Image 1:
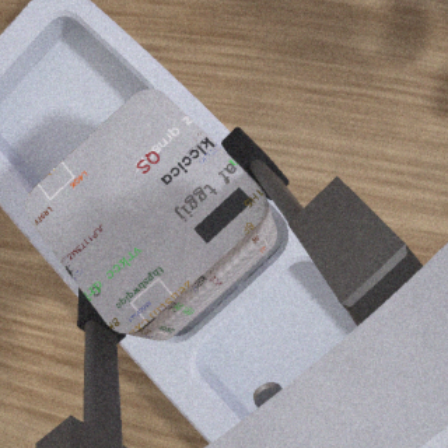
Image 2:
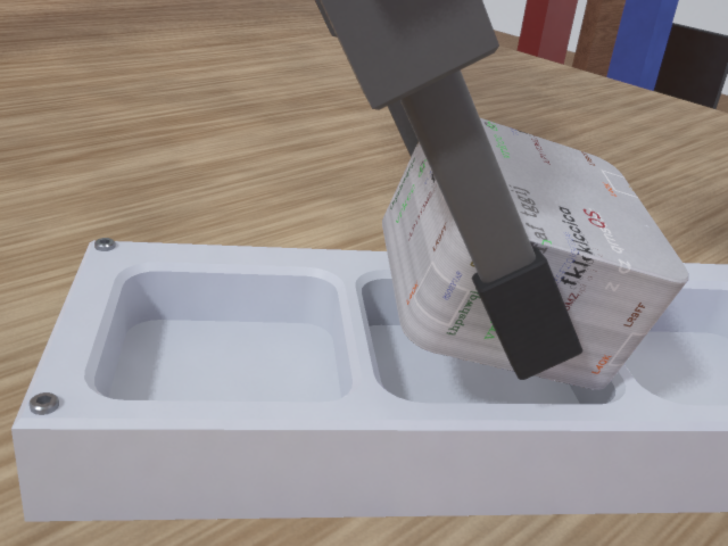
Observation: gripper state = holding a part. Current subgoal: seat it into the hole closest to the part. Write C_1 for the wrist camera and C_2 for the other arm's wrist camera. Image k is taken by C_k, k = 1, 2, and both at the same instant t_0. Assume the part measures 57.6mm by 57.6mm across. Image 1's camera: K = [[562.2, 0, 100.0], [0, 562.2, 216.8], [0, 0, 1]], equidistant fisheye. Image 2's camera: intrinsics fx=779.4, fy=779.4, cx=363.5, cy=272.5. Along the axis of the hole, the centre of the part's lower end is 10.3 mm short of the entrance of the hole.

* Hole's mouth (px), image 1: (175,232)
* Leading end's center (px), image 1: (169,232)
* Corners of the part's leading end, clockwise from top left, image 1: (64,230), (178,125), (286,235), (157,350)
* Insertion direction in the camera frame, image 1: [0.32, -0.01, 0.95]
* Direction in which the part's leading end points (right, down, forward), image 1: [0.37, 0.26, 0.89]
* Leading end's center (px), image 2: (488,297)
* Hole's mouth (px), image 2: (480,329)
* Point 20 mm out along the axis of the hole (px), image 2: (493,265)
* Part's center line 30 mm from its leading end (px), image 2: (542,206)
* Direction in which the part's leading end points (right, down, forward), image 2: [-0.36, 0.76, 0.54]
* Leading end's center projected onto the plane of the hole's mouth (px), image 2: (482,329)
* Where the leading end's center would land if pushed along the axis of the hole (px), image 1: (175,231)

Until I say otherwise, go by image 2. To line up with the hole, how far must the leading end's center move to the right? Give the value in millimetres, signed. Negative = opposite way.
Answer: 0

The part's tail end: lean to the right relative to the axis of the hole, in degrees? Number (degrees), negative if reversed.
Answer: 16

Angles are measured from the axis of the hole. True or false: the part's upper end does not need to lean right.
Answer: true

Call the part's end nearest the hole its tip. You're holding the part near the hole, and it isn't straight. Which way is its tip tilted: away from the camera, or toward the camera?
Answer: away

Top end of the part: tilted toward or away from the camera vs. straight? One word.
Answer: toward

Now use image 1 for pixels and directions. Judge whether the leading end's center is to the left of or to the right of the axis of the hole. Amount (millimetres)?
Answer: 0 mm

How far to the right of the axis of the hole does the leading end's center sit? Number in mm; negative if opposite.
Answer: 0
